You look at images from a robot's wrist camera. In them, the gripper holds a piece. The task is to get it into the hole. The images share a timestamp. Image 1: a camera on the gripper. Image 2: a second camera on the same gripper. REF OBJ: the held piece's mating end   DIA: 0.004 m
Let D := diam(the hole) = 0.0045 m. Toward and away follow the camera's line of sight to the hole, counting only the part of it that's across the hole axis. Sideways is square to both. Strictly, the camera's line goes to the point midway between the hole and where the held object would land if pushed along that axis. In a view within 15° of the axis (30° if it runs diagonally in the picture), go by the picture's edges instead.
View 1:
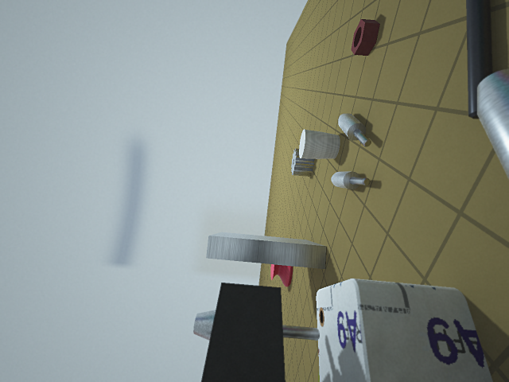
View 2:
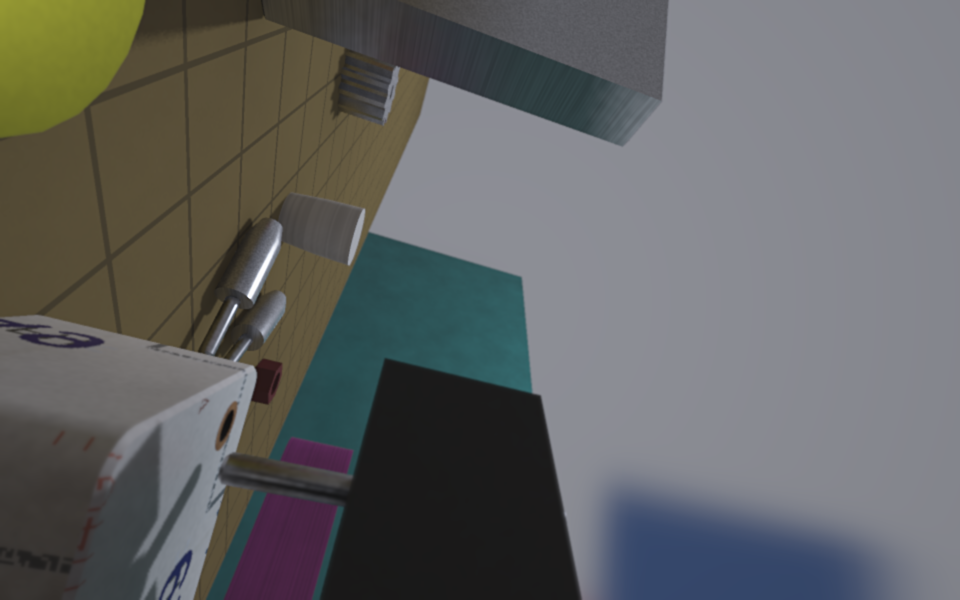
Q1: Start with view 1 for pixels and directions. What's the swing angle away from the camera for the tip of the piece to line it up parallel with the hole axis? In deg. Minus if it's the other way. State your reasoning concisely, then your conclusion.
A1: If it were straight, the piece would be seen about 74° from end-on
It's seen about 75° from end-on
Its tail end leans 75 - 74 = 1° farther from the camera, so its tip points closer to the camera
Answer: 1
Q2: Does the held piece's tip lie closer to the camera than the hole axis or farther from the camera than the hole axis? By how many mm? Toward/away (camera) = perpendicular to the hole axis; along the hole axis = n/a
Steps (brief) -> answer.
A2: View 1: tip at (318, 334), hole at (321, 316)
View 2: tip at (223, 466), hole at (226, 425)
Let g be the gap along the axis, d the offset away from view 1's camera, and s the offset downward in view 1
s ≈ 5.9 mm
In view 1 it looks 1.4 mm out along the axis: 0.96 g + 0.28 d - 0.01 s = 1.4
In view 2 it looks 4.9 mm across the axis (down is positive): -0.94 d + 0.34 s = 4.9
Solving: g = 2.4 mm, d = -3.1 mm
Answer: closer, 3.1 mm
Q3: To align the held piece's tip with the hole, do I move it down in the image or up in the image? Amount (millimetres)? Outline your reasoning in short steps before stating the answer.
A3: Tip at (318, 334), hole at (321, 316)
Gap along the axis ≈ 2.4 mm
Pushed straight in, it lands at (325, 334)
Its miss has a component of 17.8 px down in the image
Scale that way ≈ 3.02 px/mm
Offset = 17.8 / 3.02 = 5.9 mm
Answer: up, 5.9 mm
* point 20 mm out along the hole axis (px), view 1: (271, 312)
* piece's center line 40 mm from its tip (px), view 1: (211, 324)
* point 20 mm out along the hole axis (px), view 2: (369, 456)
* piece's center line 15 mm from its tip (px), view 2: (340, 489)
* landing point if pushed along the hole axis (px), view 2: (203, 463)
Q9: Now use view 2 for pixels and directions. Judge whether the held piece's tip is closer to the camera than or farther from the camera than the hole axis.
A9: closer
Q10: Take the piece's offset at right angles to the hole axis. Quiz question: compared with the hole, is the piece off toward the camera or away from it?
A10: Toward it
